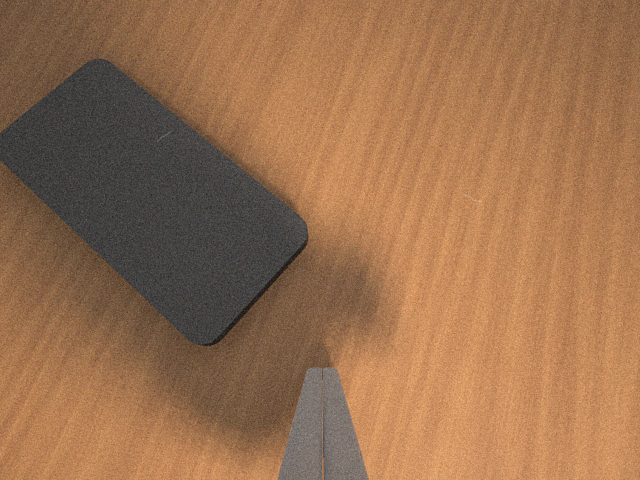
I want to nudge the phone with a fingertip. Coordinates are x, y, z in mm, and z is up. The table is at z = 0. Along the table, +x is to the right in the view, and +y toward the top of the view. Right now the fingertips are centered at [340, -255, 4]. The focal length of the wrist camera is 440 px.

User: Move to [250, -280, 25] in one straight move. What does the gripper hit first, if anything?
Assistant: Nothing

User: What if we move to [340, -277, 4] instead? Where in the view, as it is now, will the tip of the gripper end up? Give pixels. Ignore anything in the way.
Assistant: [322, 432]
